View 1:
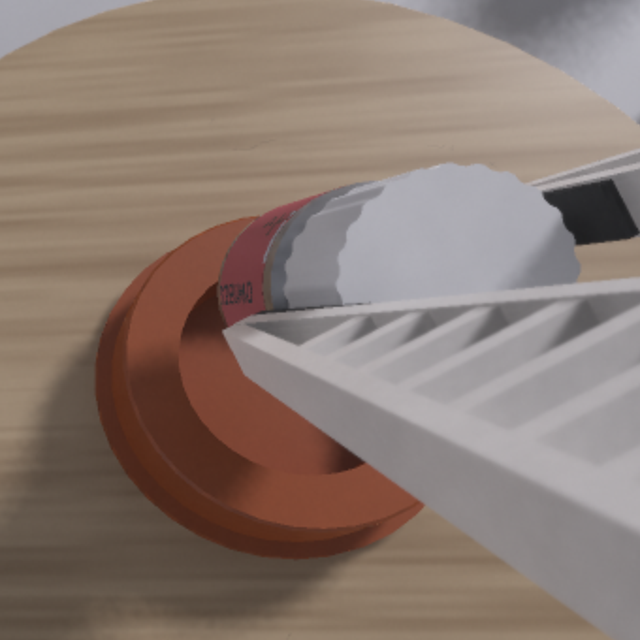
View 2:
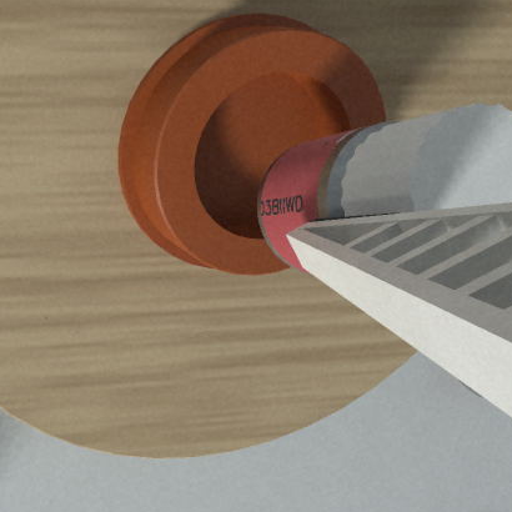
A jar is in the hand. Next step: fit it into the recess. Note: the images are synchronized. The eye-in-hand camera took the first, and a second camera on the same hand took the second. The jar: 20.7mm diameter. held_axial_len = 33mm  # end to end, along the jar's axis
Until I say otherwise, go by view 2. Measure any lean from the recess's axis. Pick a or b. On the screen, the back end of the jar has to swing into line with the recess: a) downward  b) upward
a
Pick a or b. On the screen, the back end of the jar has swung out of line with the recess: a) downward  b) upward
b
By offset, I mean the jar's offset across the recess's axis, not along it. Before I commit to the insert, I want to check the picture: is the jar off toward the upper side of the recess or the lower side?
It's off toward the lower side in the picture.
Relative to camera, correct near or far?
Near
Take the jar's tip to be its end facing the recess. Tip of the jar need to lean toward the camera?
Yes
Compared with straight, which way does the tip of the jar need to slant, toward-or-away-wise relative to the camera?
Toward the camera
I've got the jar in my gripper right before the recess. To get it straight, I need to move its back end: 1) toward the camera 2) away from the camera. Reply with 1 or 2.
2
